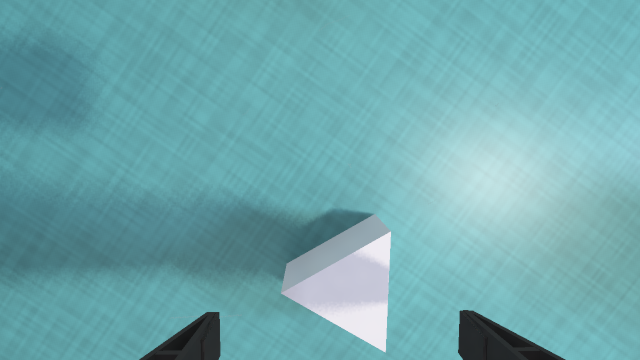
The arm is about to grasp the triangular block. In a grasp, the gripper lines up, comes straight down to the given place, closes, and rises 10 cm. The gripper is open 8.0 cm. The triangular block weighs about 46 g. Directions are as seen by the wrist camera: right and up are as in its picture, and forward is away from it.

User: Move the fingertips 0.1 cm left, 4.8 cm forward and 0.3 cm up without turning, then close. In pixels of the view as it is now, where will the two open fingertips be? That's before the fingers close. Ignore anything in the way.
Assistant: [245, 285] and [418, 284]

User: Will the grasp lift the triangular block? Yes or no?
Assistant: Yes
